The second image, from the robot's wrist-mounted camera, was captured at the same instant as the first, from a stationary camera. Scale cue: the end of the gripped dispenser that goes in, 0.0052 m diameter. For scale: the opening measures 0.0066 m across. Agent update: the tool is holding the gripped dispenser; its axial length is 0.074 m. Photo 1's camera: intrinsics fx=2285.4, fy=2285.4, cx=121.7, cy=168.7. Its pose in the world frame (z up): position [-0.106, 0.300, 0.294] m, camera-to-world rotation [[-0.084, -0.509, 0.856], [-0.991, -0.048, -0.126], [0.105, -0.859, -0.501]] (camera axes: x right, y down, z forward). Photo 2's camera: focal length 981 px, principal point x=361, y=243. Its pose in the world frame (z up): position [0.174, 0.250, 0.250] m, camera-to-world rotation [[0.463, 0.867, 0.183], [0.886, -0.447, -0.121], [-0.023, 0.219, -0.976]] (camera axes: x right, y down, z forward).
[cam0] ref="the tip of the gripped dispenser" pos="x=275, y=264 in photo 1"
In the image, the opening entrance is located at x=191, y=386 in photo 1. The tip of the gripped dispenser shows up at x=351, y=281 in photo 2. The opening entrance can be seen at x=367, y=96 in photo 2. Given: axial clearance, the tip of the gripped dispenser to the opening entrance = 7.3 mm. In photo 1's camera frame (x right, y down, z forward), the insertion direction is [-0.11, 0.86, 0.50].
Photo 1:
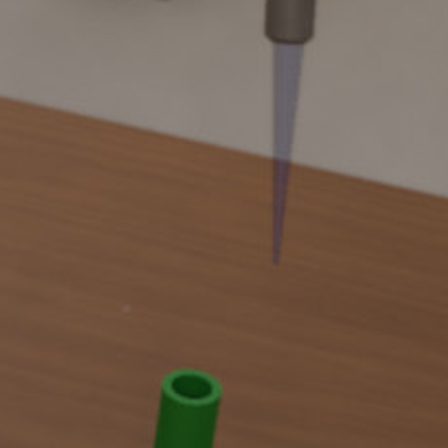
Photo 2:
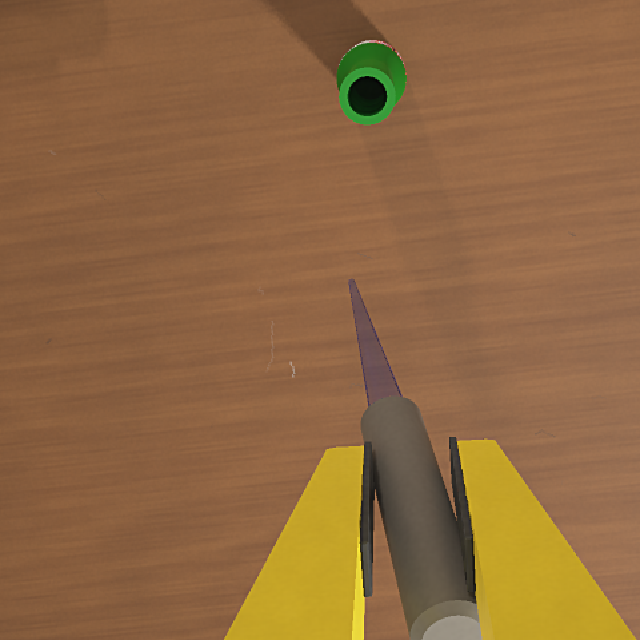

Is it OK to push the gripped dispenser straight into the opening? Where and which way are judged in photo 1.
No. Tilt the gripped dispenser's tail end 6 degrees right and 16 degrees towards the camera, pivoting on its leading end. Move the gripped dispenser 10.2 mm left and 28.1 mm towards the camera. Then slide it straight in.
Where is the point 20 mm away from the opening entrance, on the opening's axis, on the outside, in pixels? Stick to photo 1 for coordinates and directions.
x=207, y=280
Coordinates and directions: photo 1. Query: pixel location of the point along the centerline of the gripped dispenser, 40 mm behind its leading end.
x=289, y=26
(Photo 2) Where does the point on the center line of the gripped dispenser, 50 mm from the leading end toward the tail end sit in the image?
x=407, y=479
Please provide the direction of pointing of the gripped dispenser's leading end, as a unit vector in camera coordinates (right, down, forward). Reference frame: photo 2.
[-0.14, -0.44, 0.89]
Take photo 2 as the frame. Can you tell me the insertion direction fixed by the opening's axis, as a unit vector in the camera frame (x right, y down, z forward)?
[0.02, -0.22, 0.98]
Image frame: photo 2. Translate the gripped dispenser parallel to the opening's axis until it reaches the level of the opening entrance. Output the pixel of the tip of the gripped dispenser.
x=352, y=270
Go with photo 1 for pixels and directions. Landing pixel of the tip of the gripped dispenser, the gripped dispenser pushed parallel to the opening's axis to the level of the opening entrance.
x=269, y=301
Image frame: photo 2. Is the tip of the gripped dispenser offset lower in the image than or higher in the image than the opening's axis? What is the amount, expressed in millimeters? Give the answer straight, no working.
Lower, 29.8 mm
